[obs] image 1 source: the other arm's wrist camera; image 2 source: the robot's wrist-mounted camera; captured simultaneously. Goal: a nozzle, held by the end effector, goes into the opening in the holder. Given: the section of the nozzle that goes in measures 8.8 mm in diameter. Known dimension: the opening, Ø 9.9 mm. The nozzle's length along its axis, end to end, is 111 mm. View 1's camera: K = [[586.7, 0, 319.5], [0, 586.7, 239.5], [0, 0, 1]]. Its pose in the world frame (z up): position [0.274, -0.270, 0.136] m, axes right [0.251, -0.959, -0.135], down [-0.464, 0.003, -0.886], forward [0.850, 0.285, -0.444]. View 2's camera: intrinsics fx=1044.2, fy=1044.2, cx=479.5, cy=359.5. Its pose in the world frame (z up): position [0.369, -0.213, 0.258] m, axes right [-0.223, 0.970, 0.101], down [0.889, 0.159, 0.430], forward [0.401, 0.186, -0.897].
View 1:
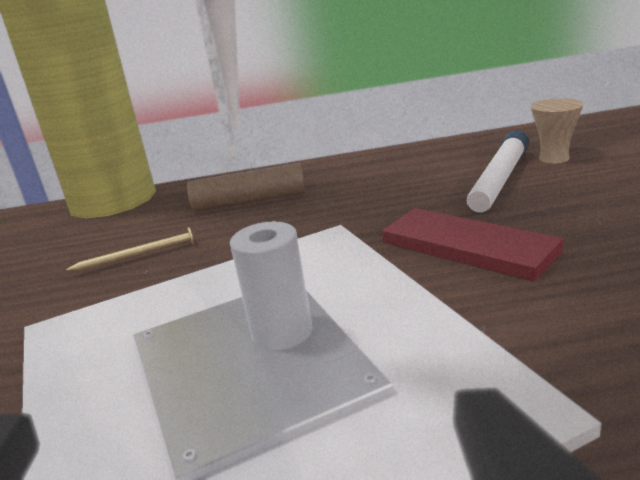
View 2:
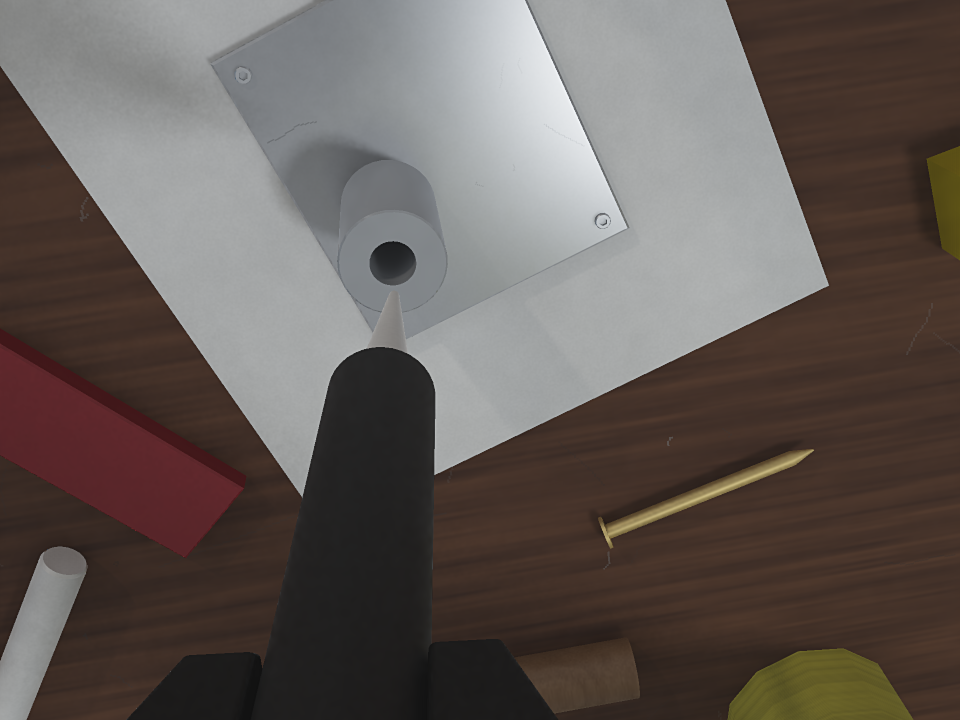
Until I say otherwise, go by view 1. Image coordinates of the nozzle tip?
(237, 129)
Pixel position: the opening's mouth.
(262, 235)
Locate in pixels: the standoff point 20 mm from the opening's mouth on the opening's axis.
(252, 182)
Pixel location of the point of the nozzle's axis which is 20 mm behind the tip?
(227, 61)
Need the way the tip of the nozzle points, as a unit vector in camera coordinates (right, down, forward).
[0.07, 0.88, 0.47]
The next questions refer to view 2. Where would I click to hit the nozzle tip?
(394, 295)
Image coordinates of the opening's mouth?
(392, 263)
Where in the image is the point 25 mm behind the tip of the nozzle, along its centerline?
(386, 354)
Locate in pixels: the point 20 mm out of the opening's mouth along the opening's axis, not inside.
(395, 299)
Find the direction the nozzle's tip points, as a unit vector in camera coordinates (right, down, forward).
[-0.03, -0.41, 0.91]
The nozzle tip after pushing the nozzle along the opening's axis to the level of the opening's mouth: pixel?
(388, 221)
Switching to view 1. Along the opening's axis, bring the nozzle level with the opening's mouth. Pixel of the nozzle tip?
(261, 247)
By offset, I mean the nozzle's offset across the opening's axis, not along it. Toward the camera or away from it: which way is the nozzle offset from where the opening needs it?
Toward
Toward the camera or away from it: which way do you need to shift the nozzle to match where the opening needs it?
Away
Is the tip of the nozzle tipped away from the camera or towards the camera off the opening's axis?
away
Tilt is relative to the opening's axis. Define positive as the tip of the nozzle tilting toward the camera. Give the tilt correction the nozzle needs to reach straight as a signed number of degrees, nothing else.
2
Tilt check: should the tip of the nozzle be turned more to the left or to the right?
right
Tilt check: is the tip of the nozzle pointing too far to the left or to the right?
left
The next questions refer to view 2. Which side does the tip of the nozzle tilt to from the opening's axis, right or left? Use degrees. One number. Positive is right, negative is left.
4
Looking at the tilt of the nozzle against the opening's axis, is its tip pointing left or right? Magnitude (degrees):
4° right
